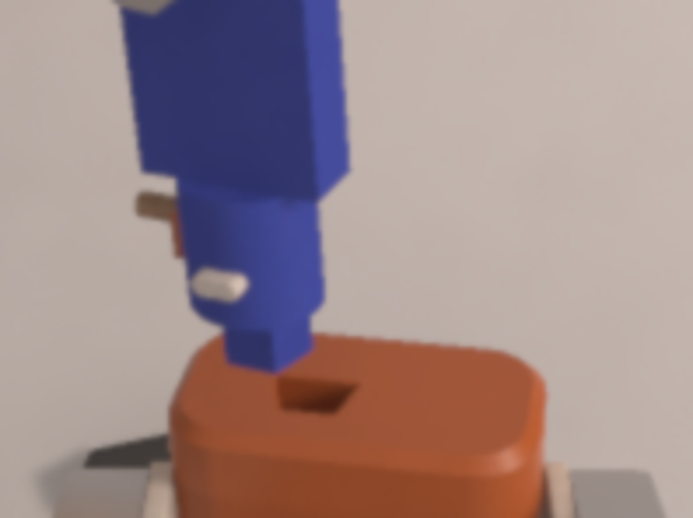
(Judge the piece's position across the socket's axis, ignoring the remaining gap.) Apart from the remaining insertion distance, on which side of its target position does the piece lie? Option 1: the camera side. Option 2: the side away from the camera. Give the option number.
1

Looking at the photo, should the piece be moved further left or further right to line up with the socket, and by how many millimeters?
Further right, 3.3 mm

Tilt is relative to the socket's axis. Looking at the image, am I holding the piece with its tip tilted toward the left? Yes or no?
No

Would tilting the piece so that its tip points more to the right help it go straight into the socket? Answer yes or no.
no

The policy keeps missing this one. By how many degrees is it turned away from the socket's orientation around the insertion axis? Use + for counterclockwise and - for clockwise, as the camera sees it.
-14°

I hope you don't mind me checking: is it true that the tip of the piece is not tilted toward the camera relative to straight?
No

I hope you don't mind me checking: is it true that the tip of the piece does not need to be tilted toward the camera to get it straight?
Yes

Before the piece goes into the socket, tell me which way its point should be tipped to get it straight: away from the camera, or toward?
Away
